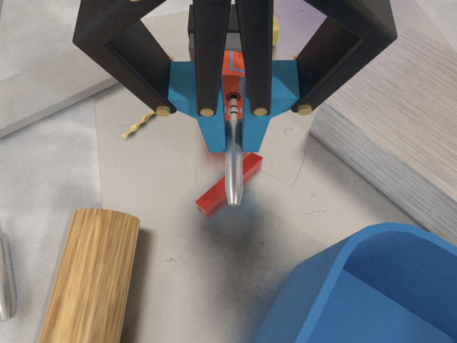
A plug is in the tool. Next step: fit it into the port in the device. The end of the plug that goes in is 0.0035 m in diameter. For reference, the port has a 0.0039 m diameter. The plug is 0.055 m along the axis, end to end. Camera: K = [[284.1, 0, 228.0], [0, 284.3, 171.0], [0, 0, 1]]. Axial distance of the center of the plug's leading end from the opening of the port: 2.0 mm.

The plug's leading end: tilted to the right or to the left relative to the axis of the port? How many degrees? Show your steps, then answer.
Leading end at (233, 99)
50 mm back along its center line: (234, 194)
If it were straight, that would be at (234, 190)
The difference has a component of 0.4 px to the left
At about 2.22 px/mm, that's 0.4 / 2.22 = 0.2 mm
Its back end leans asin(0.2 / 50) = 0° that way
Answer: 0°
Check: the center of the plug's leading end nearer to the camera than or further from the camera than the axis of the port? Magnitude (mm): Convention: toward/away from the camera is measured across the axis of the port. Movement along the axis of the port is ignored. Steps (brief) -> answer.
Leading end at (233, 99), port at (233, 97)
Gap along the axis ≈ 2.0 mm
Pushed straight in, it lands at (233, 96)
Its miss has a component of 0.6 px nearer to the camera
Scale that way ≈ 1.26 px/mm
Offset = 0.6 / 1.26 = 0.5 mm
Answer: 0.5 mm nearer
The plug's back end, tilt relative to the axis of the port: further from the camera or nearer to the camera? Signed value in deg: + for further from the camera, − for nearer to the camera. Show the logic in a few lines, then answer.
If it were straight, the plug would be seen about 51° from end-on
It's seen about 58° from end-on
Its back end leans 58 - 51 = 7° further from the camera, so its leading end points nearer to the camera
Answer: 7
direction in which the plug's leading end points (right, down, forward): [0.00, -0.95, 0.31]
